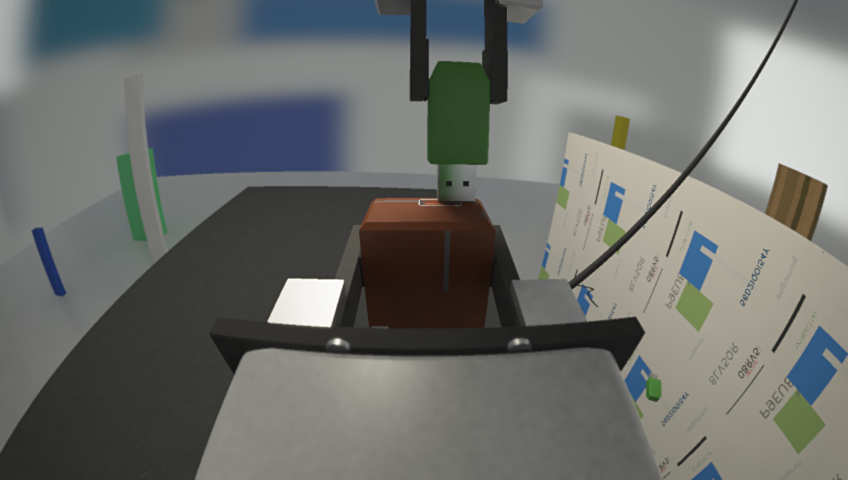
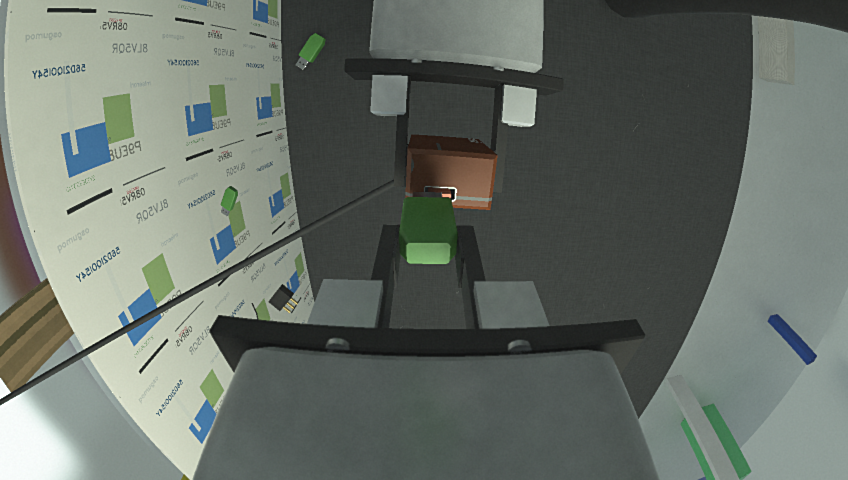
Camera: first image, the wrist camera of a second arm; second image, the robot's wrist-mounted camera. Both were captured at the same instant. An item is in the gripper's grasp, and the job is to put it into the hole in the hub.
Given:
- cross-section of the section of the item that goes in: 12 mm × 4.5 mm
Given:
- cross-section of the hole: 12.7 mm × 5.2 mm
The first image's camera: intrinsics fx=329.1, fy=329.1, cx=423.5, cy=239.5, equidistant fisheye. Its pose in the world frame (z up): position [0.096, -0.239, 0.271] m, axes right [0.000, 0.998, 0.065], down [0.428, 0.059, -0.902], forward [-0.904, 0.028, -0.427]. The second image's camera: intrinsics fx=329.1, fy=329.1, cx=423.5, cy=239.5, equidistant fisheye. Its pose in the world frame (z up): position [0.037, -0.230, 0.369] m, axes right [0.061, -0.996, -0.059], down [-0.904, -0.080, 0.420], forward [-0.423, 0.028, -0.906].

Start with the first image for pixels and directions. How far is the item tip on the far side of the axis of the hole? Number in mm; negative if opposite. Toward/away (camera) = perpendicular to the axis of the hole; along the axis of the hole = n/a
2.0
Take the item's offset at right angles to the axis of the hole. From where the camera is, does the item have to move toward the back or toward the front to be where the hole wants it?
front
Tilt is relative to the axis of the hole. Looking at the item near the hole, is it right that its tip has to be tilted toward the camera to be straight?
No
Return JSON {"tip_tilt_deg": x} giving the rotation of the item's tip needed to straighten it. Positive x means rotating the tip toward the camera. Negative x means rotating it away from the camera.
{"tip_tilt_deg": -5}
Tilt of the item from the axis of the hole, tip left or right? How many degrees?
0°
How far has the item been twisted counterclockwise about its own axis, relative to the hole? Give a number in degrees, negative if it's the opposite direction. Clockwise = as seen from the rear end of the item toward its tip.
3
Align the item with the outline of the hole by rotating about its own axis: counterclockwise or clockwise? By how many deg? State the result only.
Clockwise, 3°
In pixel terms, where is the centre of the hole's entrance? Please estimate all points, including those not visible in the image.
[440, 202]
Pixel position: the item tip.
[455, 200]
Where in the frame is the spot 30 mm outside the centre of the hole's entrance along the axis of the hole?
[441, 106]
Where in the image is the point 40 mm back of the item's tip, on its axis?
[458, 73]
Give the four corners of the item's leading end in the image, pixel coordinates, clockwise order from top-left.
[436, 198], [473, 198], [475, 201], [437, 201]
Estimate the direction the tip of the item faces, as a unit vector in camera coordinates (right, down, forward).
[0.00, 0.94, 0.34]
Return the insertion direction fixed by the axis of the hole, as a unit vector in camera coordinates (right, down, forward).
[0.00, 0.91, 0.43]
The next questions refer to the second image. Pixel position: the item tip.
[427, 196]
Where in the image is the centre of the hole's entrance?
[439, 193]
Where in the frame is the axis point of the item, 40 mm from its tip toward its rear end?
[428, 247]
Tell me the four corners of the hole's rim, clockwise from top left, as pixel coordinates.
[425, 186], [455, 188], [454, 200], [424, 198]
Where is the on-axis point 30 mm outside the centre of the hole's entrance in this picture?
[444, 220]
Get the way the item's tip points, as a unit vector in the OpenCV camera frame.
[0.00, -0.51, 0.86]
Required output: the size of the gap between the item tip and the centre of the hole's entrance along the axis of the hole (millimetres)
0.3 mm
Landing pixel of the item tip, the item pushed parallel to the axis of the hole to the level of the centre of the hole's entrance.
[427, 196]
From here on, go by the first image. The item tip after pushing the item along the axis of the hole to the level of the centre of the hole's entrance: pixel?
[455, 201]
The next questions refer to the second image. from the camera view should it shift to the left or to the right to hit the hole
to the right
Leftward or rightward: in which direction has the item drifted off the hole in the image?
Leftward
